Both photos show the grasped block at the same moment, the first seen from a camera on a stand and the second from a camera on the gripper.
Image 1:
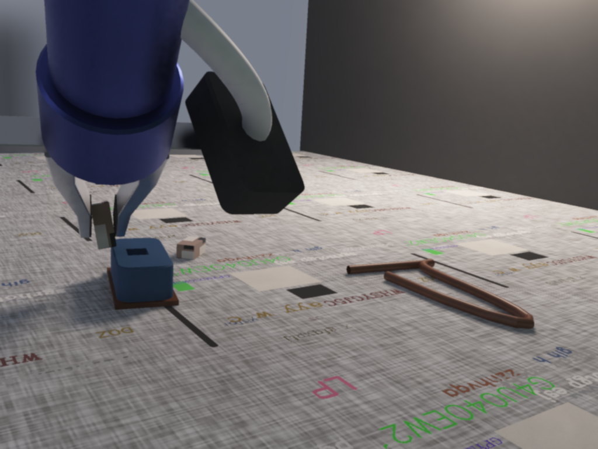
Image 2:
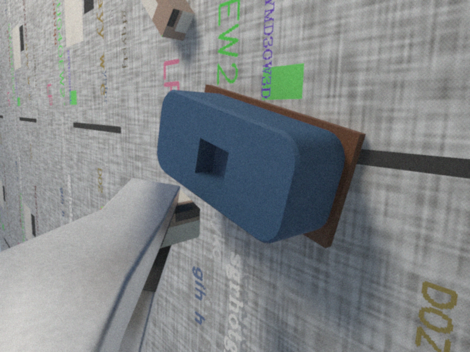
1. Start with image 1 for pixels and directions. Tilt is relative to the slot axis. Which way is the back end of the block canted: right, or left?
It's canted left.
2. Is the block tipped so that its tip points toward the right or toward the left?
Its tip points toward the right.
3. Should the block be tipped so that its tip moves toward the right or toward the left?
Its tip should move toward the left.
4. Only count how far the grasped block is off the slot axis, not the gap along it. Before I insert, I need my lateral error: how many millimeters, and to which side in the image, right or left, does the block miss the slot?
18.2 mm, left
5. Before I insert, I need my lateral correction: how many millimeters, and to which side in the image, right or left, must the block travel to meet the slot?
18.2 mm, right
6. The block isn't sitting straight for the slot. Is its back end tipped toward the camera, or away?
Away
